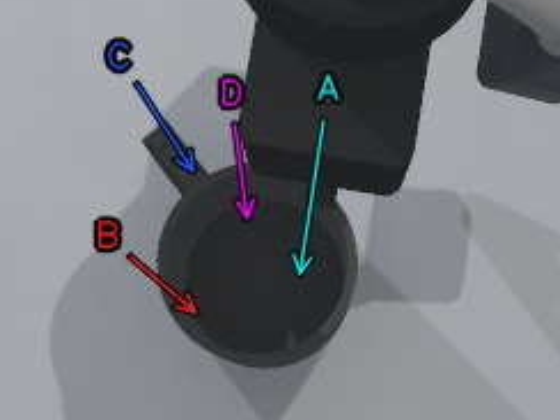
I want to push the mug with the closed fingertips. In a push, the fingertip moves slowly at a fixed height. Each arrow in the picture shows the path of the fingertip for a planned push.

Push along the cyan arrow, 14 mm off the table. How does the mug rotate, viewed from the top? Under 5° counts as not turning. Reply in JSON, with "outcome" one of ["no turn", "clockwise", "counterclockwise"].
{"outcome": "clockwise"}
